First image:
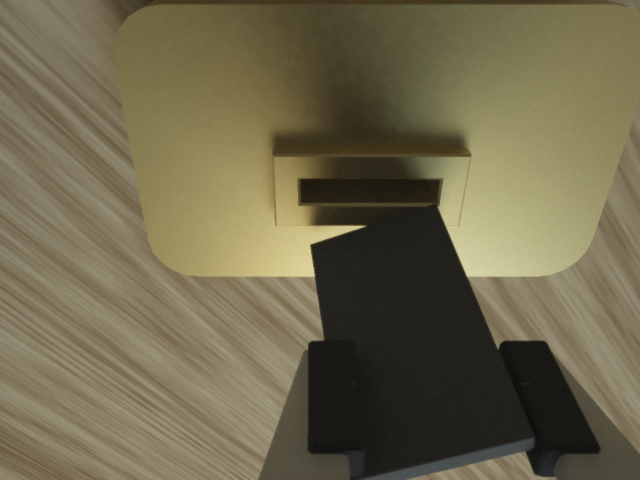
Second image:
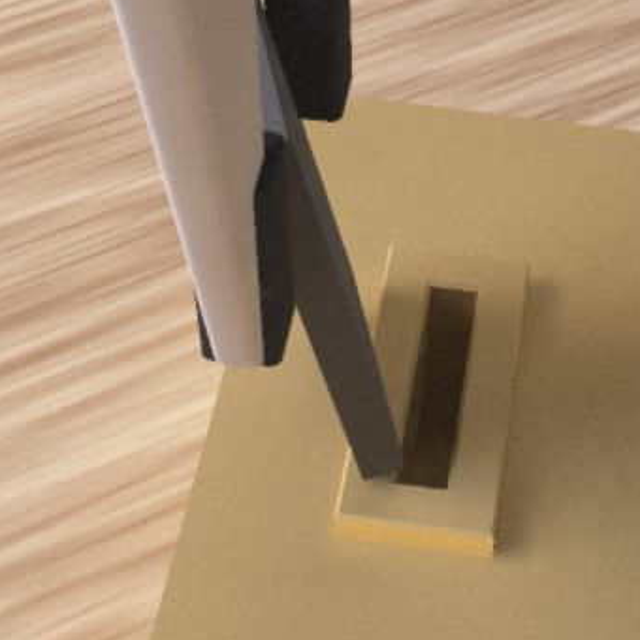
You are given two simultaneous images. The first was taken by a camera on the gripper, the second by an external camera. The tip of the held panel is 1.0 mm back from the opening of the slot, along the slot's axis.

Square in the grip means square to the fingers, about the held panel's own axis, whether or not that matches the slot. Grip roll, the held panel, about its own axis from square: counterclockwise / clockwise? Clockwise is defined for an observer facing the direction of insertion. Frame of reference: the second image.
counterclockwise

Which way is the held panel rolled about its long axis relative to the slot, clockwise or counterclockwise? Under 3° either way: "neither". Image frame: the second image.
counterclockwise

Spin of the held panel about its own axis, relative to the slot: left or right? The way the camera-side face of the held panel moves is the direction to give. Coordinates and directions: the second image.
right

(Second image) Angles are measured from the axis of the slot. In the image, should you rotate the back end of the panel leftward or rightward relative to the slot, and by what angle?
Rightward, 13°

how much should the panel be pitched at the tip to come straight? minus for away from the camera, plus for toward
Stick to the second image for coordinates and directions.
+5°

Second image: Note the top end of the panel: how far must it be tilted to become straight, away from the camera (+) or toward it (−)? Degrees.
5°

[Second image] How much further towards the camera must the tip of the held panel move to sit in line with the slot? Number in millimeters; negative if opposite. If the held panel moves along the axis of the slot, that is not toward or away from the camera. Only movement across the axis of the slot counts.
-0.6

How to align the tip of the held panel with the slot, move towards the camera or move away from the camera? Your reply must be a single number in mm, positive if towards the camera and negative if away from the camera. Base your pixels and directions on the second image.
-0.6

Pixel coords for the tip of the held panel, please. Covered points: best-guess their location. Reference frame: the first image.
(374, 230)

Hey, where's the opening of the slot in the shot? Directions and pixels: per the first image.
(369, 192)

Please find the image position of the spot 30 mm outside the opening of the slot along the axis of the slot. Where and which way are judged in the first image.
(387, 278)

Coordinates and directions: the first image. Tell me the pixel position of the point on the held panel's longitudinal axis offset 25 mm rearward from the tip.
(400, 325)

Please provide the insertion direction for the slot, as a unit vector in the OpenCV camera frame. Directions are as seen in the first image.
[0.00, -0.54, 0.84]

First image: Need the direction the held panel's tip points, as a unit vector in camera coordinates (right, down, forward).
[-0.10, -0.70, 0.70]

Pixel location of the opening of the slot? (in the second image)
(438, 380)

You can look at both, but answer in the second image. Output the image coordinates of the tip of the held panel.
(358, 373)

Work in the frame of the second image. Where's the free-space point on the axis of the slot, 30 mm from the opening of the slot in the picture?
(454, 179)

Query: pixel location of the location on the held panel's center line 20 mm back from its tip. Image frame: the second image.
(316, 256)

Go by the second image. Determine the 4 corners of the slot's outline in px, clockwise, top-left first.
(430, 283), (478, 289), (447, 487), (395, 480)

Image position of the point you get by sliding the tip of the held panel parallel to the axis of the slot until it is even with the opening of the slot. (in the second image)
(358, 379)

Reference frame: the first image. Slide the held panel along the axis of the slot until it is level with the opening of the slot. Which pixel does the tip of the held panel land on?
(373, 228)
